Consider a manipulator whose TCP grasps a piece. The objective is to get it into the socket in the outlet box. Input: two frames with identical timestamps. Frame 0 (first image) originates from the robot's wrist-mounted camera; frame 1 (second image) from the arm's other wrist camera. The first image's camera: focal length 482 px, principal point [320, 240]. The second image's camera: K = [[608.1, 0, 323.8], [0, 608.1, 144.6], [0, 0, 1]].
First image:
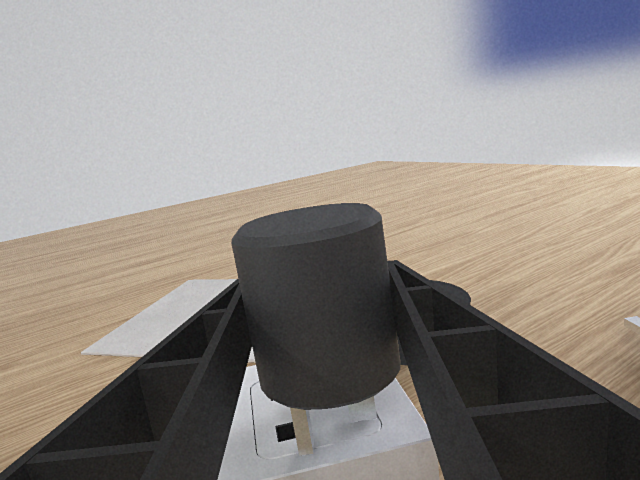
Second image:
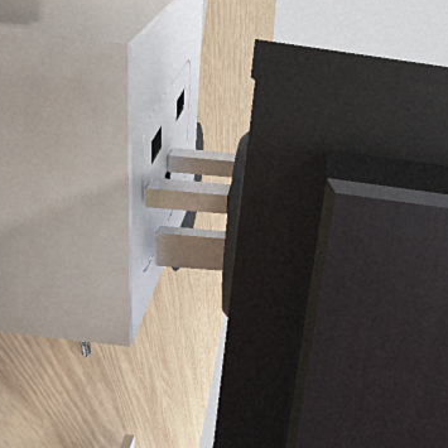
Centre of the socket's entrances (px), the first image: [310, 404]
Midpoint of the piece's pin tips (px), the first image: [339, 421]
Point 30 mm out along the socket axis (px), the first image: [297, 321]
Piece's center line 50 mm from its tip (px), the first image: [313, 264]
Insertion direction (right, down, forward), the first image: [0.12, 0.96, 0.26]
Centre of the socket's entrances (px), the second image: [168, 159]
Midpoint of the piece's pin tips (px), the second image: [157, 214]
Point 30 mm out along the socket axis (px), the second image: [293, 176]
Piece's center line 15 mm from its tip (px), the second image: [224, 220]
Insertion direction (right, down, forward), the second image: [-0.99, -0.13, -0.04]
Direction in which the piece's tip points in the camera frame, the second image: [-0.99, -0.09, -0.07]
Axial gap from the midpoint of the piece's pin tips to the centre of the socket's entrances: 1 mm
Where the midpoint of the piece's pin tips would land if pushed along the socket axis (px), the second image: [152, 214]
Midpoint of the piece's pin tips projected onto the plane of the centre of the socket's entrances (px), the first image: [339, 424]
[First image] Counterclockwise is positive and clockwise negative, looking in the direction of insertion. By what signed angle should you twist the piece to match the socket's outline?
+11°
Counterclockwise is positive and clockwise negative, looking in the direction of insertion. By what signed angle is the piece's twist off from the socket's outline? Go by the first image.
-11°
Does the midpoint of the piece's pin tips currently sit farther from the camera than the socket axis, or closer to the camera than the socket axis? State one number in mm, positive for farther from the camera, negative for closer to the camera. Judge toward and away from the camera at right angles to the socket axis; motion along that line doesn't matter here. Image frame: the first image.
-12
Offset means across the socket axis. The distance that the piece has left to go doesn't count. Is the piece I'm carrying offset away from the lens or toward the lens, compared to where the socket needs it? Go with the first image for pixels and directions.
It's offset toward the lens.
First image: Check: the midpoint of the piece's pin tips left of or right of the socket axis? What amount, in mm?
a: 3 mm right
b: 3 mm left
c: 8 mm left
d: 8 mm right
d
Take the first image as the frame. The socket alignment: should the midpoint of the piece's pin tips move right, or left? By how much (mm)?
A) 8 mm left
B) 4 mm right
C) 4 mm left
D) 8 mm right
A
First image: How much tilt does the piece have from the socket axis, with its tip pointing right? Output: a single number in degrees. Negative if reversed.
2
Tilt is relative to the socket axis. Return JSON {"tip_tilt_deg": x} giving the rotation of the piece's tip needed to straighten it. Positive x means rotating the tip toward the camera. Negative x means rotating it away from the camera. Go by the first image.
{"tip_tilt_deg": -2}
